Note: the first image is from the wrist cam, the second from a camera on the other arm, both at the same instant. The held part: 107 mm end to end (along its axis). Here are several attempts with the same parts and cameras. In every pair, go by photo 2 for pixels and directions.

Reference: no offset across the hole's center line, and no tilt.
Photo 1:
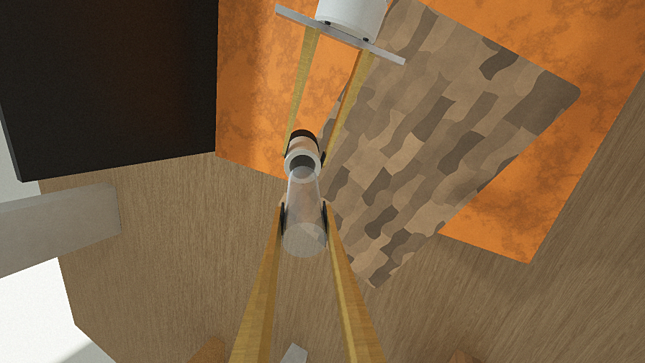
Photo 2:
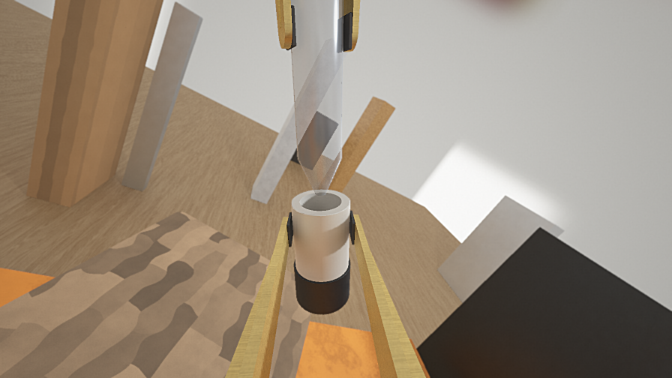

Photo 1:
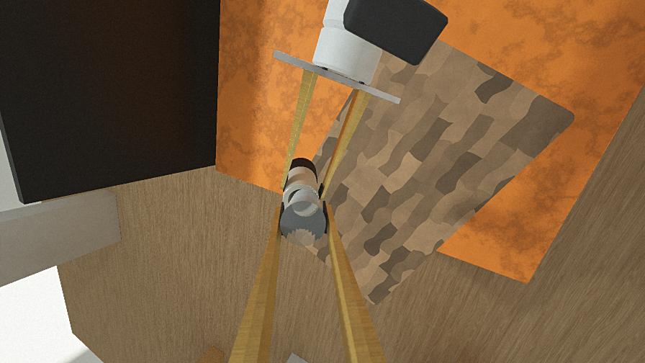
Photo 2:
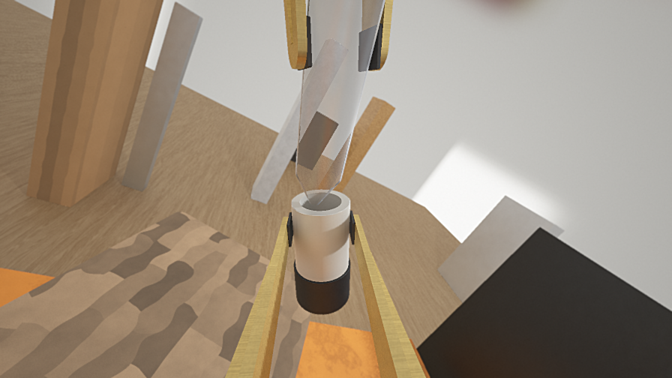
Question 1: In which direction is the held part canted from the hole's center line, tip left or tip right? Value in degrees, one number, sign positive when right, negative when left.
-8

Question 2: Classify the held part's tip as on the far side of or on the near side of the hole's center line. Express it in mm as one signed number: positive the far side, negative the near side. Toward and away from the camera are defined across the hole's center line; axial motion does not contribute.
-3.5
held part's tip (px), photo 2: [314, 201]

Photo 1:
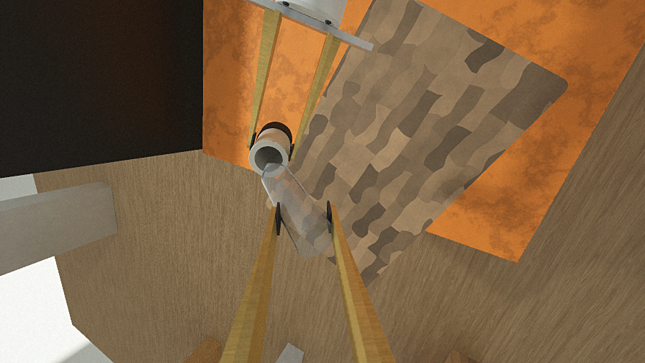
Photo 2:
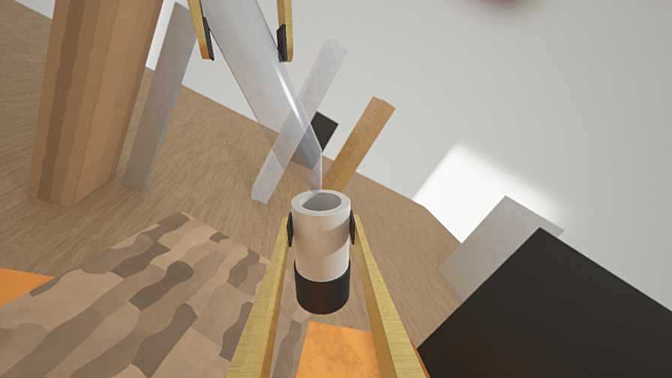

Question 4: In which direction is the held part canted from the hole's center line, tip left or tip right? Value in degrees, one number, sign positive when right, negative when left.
22

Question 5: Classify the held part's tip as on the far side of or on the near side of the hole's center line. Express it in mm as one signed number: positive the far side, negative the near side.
3.8
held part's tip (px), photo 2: [317, 190]

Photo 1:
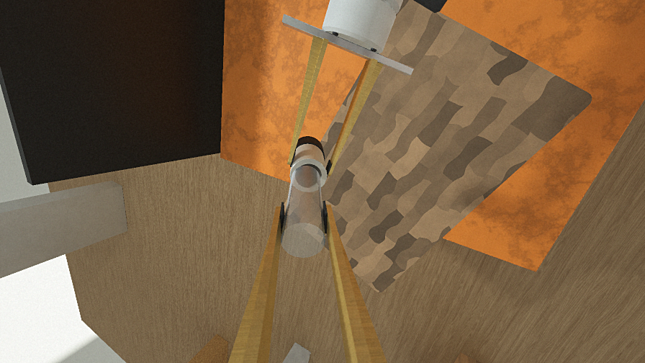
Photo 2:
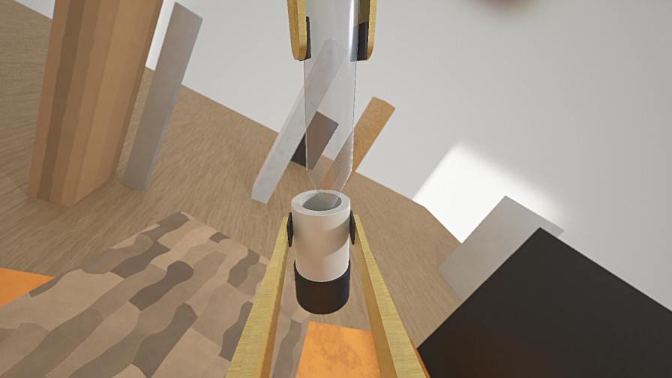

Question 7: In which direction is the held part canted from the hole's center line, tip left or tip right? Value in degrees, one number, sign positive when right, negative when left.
-1

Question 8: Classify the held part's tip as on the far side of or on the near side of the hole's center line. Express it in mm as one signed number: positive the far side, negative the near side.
-7.1
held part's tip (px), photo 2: [328, 205]

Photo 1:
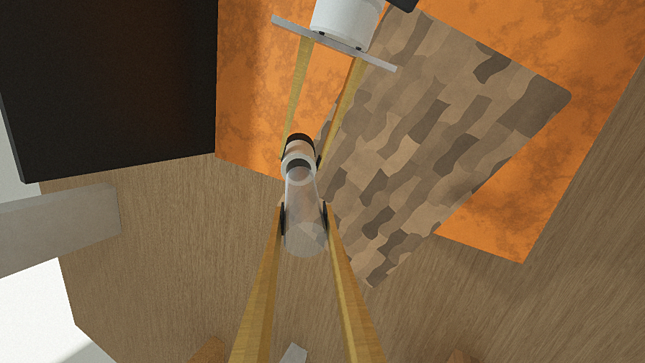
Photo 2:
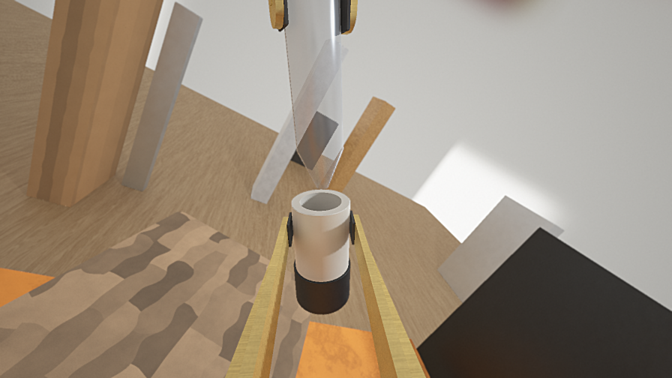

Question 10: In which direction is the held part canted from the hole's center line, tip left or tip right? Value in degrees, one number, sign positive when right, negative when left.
2

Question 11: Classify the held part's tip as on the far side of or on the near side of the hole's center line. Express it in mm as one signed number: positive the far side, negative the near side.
-5.8
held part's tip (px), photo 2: [322, 187]
